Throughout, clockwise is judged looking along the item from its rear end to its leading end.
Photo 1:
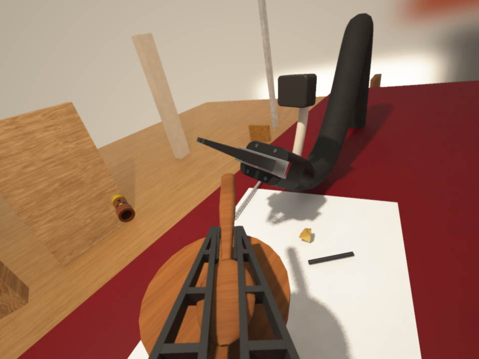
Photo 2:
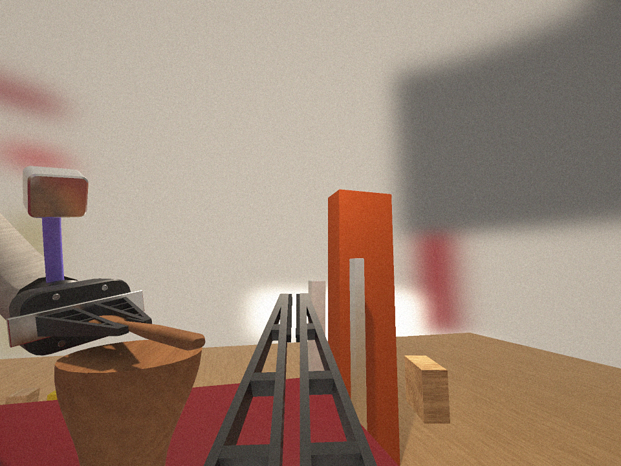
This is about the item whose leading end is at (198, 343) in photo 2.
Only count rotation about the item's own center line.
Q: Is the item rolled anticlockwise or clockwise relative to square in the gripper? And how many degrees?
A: 11° anticlockwise

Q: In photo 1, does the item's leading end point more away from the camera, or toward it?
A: away
